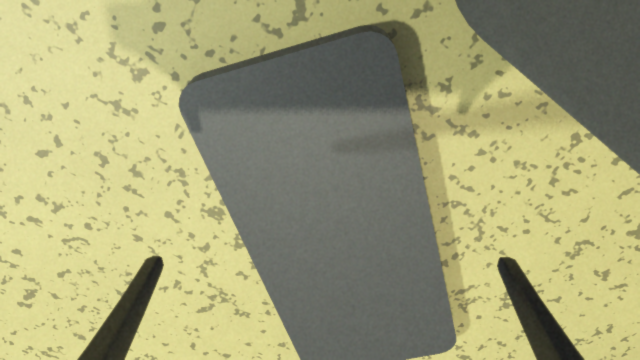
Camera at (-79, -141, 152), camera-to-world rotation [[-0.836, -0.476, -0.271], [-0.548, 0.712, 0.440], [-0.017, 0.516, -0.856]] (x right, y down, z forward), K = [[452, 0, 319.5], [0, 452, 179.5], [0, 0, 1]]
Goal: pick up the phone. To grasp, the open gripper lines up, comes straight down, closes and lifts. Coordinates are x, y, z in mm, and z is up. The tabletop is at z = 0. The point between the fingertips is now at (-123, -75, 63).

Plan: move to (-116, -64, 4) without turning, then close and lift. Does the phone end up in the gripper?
No.

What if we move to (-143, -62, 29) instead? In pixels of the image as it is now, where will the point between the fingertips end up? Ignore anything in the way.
(355, 246)

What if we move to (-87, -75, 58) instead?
(208, 186)

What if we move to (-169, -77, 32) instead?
(444, 255)
